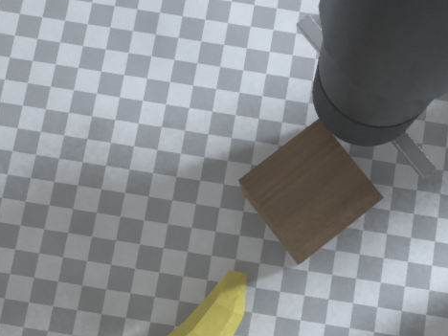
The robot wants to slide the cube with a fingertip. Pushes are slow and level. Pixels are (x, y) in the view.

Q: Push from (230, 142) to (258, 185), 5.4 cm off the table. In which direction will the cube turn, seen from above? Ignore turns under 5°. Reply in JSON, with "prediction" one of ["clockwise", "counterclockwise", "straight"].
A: {"prediction": "counterclockwise"}

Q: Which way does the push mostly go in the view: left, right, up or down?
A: down
